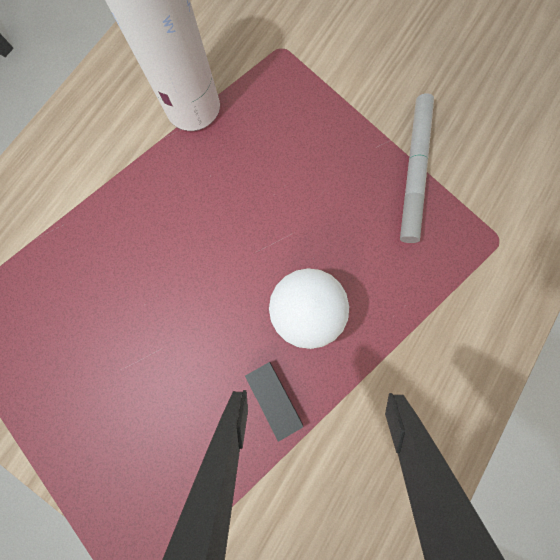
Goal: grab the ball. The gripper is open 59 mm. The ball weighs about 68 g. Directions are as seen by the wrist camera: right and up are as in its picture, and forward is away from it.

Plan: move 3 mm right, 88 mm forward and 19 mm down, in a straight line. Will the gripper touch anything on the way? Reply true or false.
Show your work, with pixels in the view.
Path of the gripper's tip: [316, 401] to [307, 382]
Height above the table: 134 mm to 44 mm
Nothing is in the way.
Answer: false

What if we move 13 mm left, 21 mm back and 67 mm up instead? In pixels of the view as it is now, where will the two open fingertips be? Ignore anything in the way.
[205, 237] and [367, 237]

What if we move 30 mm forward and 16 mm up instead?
[253, 349] and [368, 351]

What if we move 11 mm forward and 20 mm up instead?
[249, 349] and [379, 350]

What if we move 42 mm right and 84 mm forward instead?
[321, 355] and [409, 357]

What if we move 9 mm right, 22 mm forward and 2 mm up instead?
[269, 380] and [389, 383]

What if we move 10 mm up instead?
[247, 378] and [386, 380]

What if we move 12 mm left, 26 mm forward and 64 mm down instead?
[228, 508] and [346, 512]
